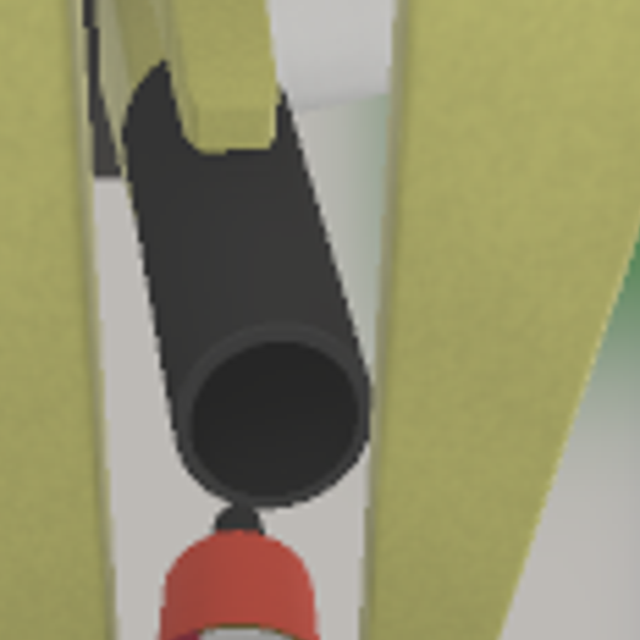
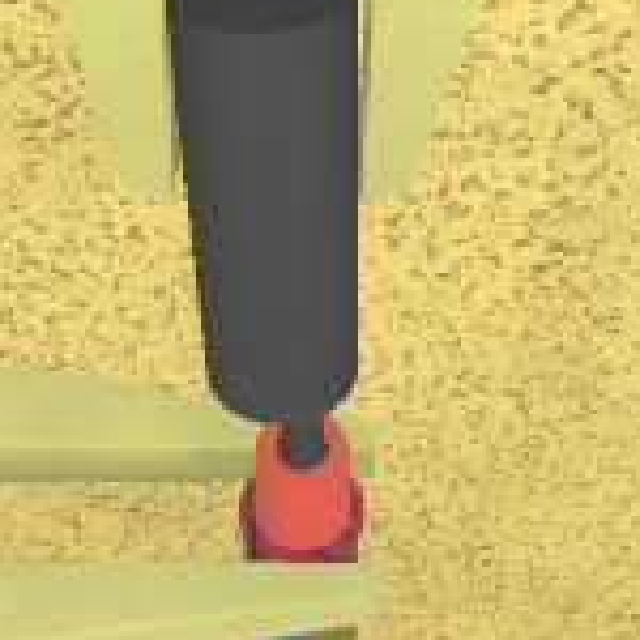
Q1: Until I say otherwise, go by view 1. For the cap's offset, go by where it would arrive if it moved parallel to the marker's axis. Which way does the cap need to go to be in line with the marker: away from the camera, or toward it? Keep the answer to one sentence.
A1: It needs to go away from the camera.
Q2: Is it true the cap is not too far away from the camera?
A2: Yes
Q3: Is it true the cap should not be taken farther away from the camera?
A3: No
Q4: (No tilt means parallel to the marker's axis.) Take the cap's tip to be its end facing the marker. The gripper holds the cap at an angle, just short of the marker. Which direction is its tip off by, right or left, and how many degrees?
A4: Right, 6.8 degrees
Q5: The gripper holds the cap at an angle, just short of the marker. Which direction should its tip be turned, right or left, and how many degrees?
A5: Left, 6.8 degrees
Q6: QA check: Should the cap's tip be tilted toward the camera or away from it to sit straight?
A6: The tip should be tilted 1.9° toward the camera.
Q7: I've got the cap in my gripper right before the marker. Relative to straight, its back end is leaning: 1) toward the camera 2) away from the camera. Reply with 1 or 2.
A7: 1
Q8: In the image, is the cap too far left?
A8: No
